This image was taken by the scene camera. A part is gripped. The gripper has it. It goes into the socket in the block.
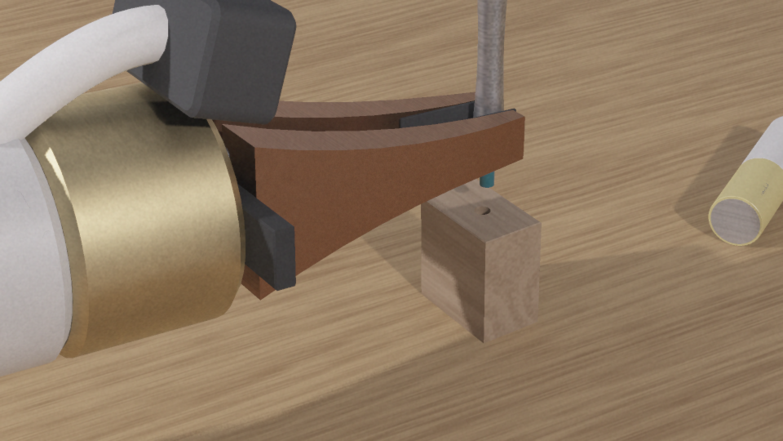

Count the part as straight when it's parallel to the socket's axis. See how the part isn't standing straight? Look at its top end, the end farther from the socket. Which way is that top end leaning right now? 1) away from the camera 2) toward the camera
1
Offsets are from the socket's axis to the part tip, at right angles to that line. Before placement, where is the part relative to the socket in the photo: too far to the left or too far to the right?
It's too far to the right.
